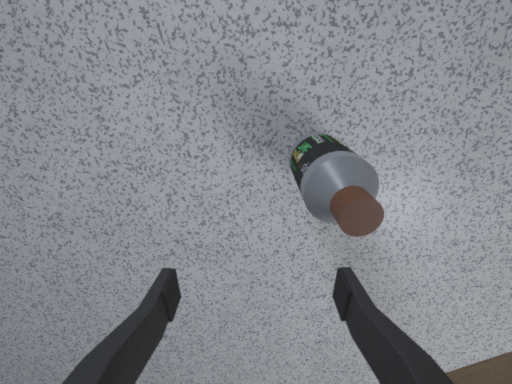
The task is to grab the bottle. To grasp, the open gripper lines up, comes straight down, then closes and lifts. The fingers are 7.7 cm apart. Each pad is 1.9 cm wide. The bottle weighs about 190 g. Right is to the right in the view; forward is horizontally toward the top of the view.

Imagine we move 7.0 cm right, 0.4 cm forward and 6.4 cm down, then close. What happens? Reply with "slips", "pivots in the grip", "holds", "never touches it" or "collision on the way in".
holds

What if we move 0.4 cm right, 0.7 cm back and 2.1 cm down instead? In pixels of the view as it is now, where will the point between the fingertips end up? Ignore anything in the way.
(263, 262)

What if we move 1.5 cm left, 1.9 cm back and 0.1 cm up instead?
(228, 311)
